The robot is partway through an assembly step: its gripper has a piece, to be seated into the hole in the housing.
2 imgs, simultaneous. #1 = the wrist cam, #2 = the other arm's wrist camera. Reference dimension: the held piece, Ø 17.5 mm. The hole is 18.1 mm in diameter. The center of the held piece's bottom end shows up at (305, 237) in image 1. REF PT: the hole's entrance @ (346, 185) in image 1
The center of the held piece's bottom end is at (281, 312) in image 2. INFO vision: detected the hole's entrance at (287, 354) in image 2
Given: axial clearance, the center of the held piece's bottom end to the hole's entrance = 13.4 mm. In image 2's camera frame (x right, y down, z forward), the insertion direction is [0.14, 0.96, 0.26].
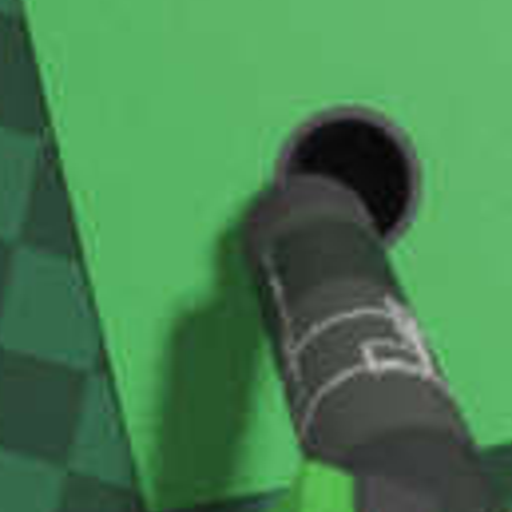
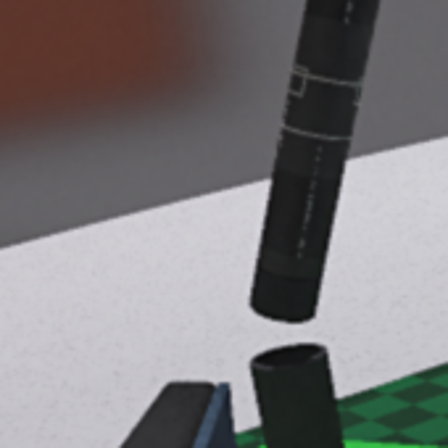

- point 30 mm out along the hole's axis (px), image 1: (337, 189)
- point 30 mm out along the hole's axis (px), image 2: (267, 243)
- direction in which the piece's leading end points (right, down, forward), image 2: [-0.21, 0.93, 0.29]
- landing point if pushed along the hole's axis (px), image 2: (290, 362)
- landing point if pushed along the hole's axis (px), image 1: (311, 232)

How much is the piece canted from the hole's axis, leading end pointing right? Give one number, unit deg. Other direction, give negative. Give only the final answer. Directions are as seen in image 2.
-20

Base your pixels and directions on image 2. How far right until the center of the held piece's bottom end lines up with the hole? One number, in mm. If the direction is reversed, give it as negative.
-0.3

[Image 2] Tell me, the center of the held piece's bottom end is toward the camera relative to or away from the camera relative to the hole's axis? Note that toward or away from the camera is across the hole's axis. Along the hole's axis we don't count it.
toward

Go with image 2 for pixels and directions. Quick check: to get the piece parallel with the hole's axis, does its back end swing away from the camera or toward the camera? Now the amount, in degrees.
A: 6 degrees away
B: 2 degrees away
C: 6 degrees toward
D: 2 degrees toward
A

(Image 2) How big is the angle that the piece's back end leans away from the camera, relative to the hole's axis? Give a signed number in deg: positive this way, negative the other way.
-6

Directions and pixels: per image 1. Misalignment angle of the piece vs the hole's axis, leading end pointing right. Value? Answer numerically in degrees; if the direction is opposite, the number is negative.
-11

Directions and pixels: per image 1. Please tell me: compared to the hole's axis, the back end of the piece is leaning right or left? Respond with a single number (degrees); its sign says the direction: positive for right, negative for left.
11
